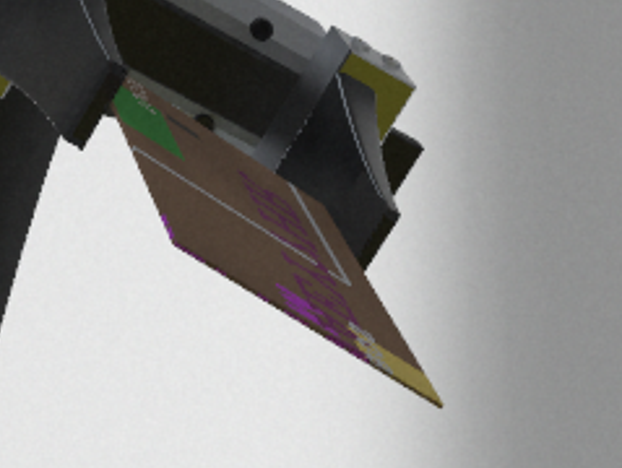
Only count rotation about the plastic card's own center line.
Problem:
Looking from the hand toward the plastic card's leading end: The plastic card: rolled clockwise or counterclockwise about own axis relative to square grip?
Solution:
counterclockwise
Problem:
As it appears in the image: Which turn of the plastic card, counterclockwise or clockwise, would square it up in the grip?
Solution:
counterclockwise
